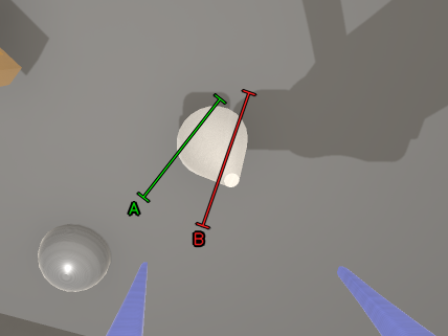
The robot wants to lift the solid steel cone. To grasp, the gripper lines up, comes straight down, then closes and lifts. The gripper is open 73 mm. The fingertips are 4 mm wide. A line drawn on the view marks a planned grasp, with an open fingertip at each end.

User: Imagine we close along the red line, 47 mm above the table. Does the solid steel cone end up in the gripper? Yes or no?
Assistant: Yes
